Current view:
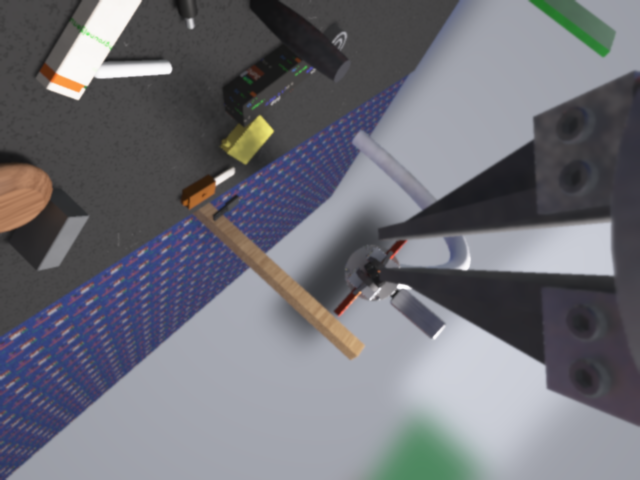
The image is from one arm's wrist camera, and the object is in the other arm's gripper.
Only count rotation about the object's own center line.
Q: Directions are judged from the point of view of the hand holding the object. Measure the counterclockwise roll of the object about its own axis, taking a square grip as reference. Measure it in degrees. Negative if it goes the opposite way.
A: +14.9

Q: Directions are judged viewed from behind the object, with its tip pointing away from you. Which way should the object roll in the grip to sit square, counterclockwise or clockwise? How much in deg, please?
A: Clockwise, 14.9°

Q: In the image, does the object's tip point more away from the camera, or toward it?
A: Toward

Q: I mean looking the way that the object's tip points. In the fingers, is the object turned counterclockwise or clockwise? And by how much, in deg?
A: Counterclockwise, 14.9°
